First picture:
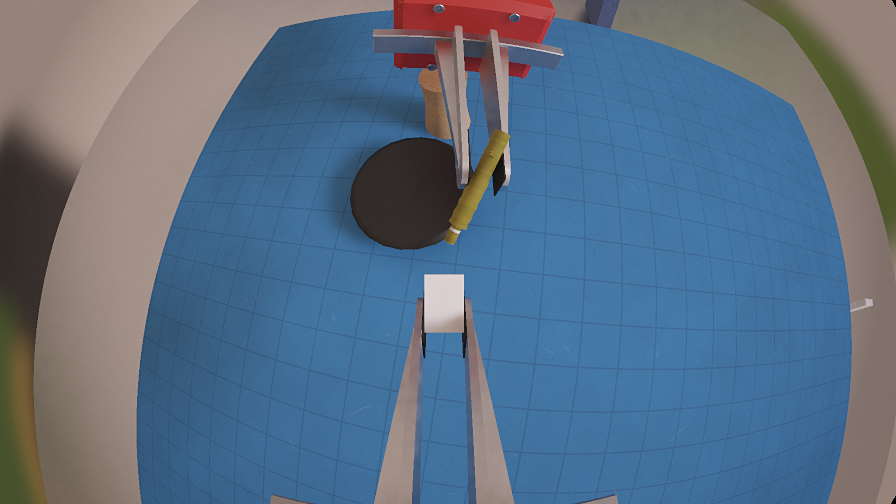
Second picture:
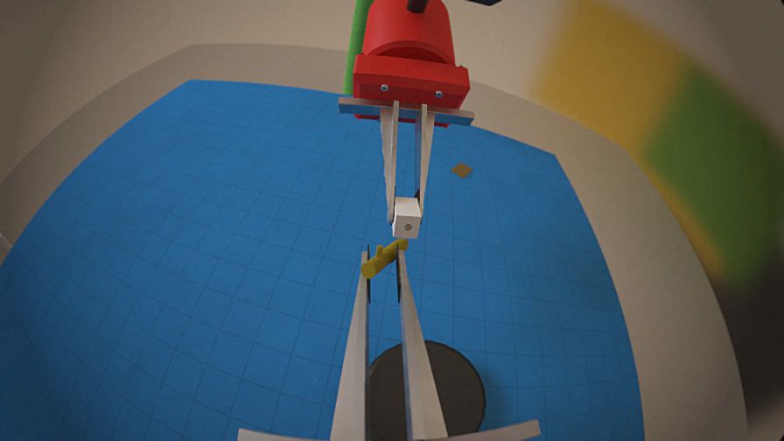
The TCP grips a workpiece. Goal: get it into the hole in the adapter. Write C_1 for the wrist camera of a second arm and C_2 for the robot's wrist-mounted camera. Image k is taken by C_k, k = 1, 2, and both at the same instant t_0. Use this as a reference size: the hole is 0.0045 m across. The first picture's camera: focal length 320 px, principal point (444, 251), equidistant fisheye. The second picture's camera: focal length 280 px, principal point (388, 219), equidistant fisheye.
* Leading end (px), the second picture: (405, 242)
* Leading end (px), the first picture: (449, 242)
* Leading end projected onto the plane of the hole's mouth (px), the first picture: (449, 274)
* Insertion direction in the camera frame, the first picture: [0.00, 1.00, -0.09]
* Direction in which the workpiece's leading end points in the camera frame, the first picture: [-0.42, 0.87, 0.26]
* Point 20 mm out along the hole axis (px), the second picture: (412, 251)
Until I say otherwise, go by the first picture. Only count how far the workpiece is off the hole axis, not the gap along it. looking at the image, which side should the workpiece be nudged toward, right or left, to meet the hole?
left
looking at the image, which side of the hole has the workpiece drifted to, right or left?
right
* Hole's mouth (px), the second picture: (408, 227)
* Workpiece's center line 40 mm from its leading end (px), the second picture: (372, 267)
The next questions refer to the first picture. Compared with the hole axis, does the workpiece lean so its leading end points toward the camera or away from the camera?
Away
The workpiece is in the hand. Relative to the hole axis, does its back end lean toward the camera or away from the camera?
Toward
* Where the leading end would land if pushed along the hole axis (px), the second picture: (403, 228)
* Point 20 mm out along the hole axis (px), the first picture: (442, 219)
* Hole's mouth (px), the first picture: (442, 274)
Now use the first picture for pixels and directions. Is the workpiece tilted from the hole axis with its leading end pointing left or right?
Left
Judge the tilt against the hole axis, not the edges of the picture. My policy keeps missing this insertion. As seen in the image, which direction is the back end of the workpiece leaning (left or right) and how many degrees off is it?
Right, 25 degrees
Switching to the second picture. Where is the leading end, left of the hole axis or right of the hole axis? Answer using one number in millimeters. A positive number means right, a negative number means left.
-3
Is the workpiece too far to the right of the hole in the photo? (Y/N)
N
